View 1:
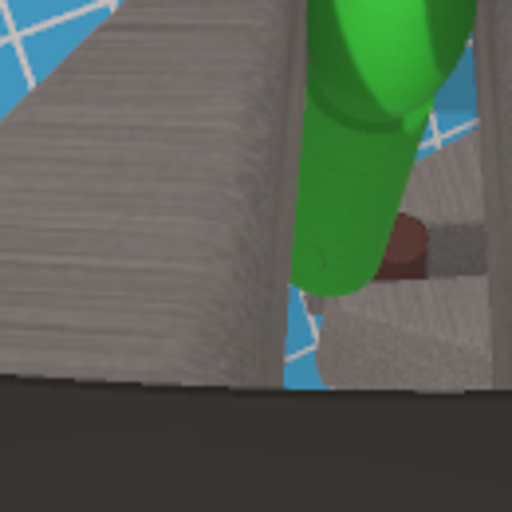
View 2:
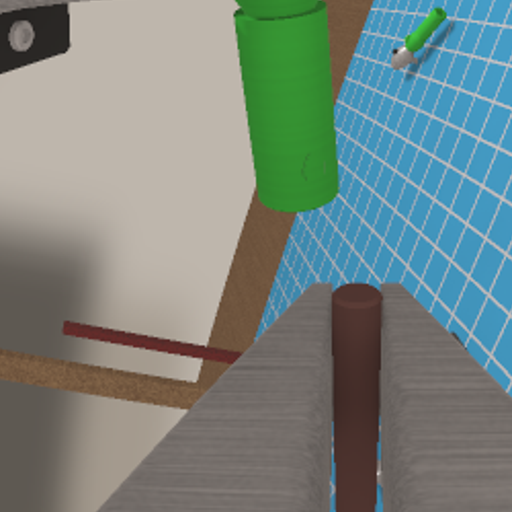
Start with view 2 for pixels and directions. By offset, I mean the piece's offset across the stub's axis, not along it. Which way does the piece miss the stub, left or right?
left
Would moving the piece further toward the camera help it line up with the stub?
Yes
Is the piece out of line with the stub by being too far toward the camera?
No
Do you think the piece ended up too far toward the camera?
No
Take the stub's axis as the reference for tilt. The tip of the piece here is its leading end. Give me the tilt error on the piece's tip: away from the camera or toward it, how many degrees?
Away from the camera, 10°
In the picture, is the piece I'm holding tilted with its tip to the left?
No
